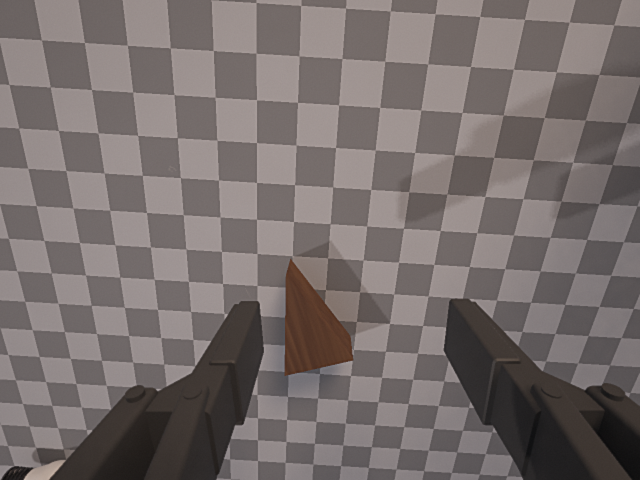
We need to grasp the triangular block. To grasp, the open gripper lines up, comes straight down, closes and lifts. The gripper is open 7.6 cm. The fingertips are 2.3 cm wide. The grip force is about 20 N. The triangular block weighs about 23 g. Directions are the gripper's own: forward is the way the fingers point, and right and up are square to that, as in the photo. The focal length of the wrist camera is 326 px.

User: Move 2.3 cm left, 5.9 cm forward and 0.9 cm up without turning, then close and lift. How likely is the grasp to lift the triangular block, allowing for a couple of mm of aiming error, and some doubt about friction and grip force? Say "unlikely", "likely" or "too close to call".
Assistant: likely
